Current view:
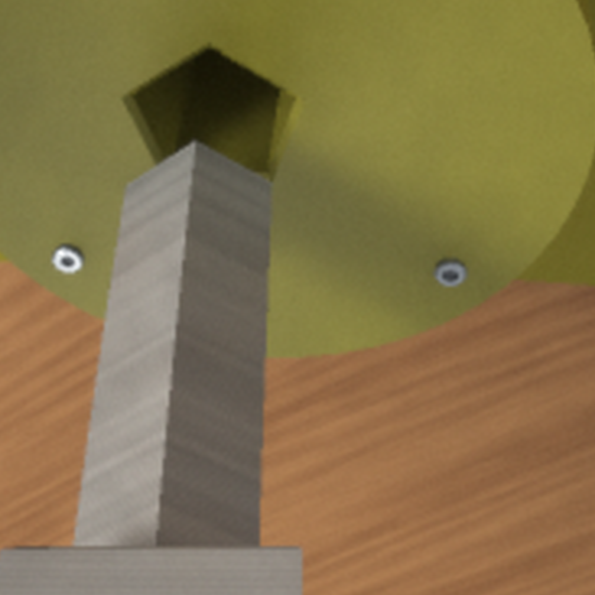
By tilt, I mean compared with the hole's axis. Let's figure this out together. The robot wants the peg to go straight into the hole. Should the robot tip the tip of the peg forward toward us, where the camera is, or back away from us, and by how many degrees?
Forward toward us, 2 degrees.
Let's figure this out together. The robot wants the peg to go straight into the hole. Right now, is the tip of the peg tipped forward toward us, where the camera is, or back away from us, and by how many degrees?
Back away from us, 2 degrees.
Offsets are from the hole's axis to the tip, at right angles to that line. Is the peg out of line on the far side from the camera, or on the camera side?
On the far side from the camera, 6.1 mm.
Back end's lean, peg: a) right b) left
a
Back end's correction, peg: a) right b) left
b
